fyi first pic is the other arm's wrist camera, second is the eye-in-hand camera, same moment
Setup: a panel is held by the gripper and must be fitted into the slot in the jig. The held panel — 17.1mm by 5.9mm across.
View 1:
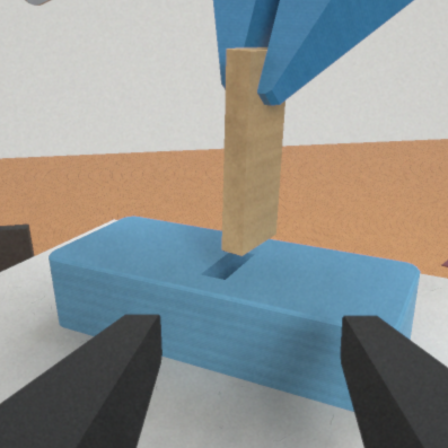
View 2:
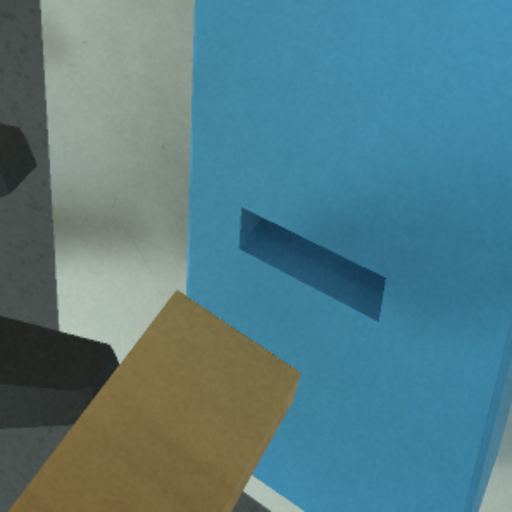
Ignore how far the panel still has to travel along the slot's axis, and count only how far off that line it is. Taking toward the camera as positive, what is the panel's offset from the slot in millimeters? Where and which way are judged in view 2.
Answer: -9.6 mm
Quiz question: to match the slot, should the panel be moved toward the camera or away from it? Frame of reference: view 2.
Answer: Toward it
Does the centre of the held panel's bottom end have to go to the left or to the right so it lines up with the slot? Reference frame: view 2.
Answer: right
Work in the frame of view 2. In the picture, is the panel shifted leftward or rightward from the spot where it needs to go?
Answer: It's shifted leftward.
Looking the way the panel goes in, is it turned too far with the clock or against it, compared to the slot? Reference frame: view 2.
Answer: With it
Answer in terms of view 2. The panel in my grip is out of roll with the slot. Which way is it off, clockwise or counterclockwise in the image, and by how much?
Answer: Clockwise, by 6°.
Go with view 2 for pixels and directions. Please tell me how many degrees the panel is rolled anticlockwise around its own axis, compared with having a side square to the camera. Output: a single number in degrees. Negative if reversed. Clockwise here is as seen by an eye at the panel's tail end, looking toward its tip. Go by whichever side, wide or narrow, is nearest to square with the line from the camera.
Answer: 12
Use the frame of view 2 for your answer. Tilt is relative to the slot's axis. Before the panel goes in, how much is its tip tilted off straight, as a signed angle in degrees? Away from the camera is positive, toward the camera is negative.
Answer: -2°
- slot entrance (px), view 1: (228, 264)
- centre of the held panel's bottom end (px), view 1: (250, 242)
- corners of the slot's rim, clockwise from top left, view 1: (200, 274), (232, 250), (255, 254), (225, 279)
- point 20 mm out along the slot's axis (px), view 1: (228, 193)
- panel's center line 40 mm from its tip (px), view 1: (258, 76)
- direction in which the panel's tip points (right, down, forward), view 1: [-0.04, 0.91, 0.41]
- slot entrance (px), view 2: (307, 262)
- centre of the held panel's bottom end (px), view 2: (233, 342)
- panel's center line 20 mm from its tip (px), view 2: (146, 475)
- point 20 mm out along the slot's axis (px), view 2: (231, 379)
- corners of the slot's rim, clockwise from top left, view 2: (241, 206), (385, 277), (378, 322), (238, 248)
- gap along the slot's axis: 0.95 cm
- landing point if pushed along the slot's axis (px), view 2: (268, 292)
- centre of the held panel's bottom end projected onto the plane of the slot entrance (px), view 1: (249, 276)
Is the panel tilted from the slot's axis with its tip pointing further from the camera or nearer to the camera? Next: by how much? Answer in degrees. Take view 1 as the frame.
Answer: further, 1 degree
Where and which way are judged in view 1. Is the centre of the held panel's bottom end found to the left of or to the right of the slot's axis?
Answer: right
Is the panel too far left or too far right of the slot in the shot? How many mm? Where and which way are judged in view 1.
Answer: Right, 5.6 mm
